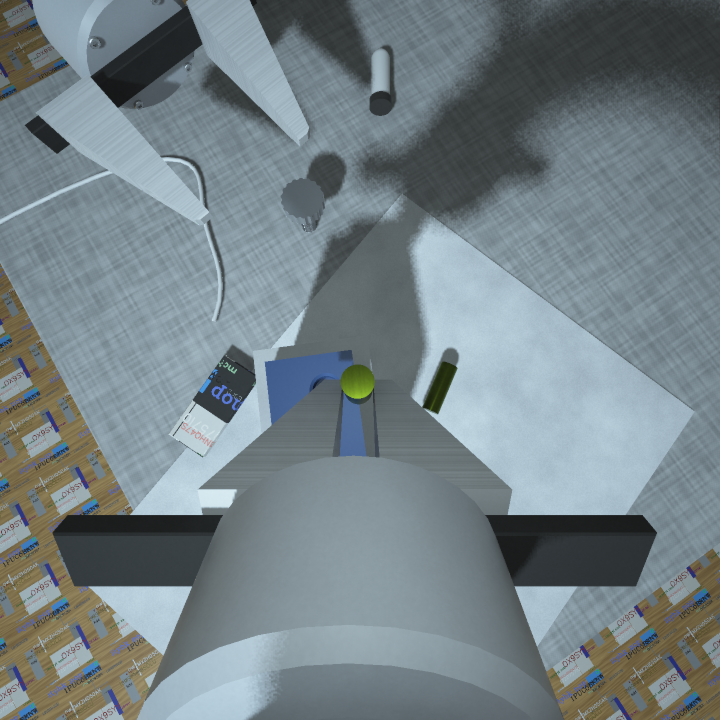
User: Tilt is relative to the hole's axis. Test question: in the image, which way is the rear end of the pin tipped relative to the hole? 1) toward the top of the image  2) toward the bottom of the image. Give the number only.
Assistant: 1
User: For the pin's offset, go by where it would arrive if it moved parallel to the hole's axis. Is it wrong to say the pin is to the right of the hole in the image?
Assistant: No
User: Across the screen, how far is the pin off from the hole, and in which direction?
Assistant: 14.5 mm to the right
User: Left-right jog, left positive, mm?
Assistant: 14.5 mm
